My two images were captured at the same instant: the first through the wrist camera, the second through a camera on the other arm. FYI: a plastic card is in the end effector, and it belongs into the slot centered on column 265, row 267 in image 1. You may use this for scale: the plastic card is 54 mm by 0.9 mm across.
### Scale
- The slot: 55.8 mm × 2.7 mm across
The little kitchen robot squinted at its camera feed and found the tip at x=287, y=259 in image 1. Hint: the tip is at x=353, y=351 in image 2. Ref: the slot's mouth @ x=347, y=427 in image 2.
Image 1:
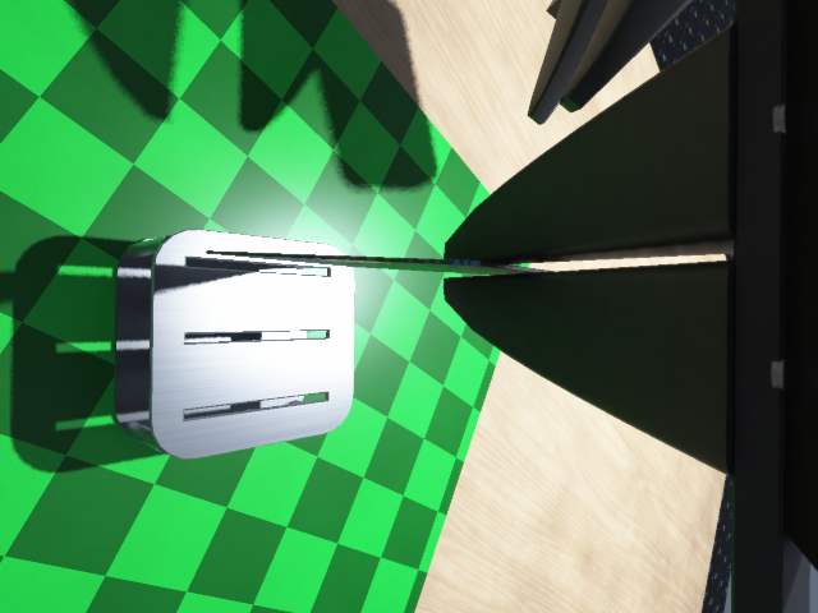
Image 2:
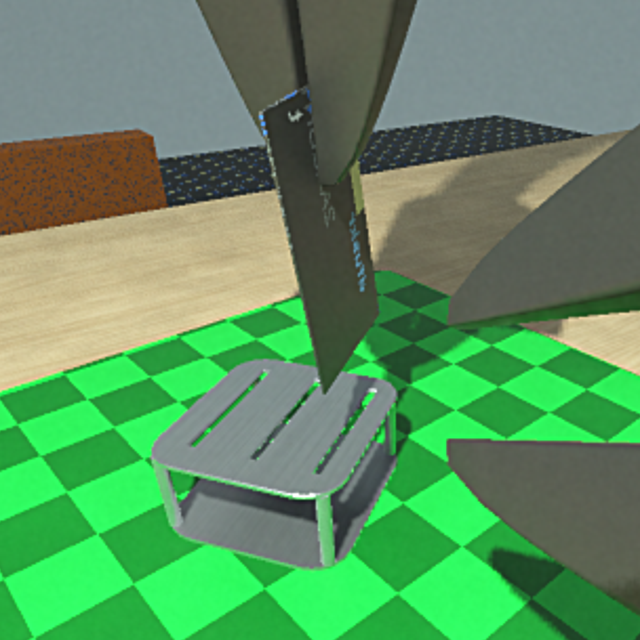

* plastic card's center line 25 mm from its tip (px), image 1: x=344, y=262
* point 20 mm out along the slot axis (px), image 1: x=296, y=264
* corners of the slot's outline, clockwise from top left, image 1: x=186, y=257, x=329, y=268, x=329, y=275, x=186, y=266
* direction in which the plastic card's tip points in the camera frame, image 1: [-0.77, -0.09, 0.63]
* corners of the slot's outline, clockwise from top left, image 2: x=369, y=389, x=375, y=390, x=319, y=473, x=312, y=471
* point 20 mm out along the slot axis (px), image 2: x=344, y=381
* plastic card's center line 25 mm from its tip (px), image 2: x=342, y=288
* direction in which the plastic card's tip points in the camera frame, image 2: [0.10, 0.77, 0.63]
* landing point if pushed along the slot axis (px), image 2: x=356, y=415
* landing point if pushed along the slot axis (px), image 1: x=243, y=264
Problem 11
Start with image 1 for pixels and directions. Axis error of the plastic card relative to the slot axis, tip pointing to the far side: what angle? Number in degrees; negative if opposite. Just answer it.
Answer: -5
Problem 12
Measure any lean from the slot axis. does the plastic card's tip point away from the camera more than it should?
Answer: no
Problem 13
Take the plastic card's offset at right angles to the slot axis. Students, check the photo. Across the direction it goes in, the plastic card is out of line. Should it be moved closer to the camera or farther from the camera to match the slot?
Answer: Farther
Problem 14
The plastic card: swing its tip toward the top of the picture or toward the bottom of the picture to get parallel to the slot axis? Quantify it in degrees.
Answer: 6° down
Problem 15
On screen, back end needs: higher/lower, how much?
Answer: Higher, 6°
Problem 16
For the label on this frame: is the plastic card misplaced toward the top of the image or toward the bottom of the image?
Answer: Top
